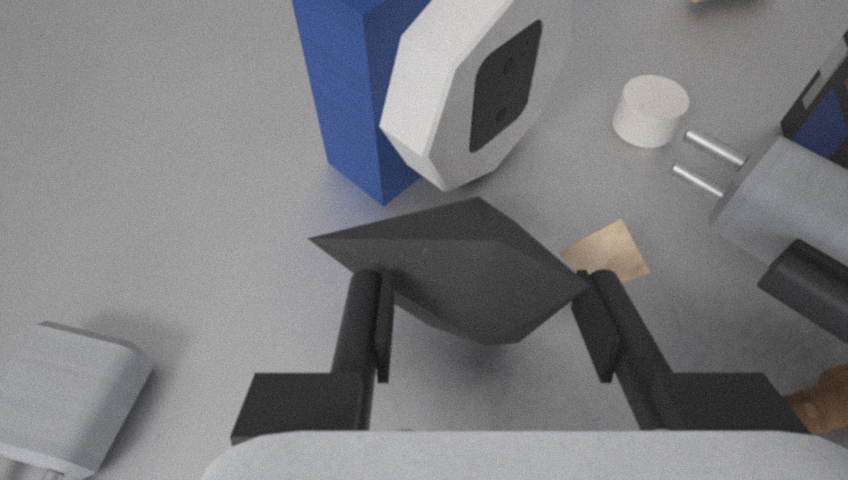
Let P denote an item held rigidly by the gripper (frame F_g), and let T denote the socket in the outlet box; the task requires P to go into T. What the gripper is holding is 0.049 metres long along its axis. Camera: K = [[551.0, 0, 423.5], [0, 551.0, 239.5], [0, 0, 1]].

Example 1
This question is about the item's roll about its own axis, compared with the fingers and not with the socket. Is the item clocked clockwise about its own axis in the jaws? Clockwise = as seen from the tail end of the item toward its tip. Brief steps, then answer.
Across its tip, its midline runs from (674, 156) to (684, 144)
Square in the fingers, that would run from (675, 155) to (683, 146)
So it's rolled about 20° counterclockwise
Answer: No
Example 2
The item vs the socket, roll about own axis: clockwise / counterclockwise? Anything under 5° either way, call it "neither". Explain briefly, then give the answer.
Across its tip, its midline runs from (674, 156) to (684, 144)
Matched to the socket, that would run from (675, 155) to (683, 146)
So it's rolled about 20° counterclockwise
Answer: Counterclockwise
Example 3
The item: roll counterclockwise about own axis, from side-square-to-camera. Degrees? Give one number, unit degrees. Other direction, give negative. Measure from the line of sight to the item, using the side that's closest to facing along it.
-28
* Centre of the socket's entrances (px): (504, 90)
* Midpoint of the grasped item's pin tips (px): (679, 150)
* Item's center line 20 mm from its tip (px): (752, 192)
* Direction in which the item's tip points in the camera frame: [-0.72, -0.58, 0.39]
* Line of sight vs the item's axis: 82°
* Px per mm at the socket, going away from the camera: 1.4
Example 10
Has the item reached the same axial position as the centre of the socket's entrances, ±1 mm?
No
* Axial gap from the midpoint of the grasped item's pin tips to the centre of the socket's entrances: 52.1 mm
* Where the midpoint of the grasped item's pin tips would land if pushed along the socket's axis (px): (522, 61)
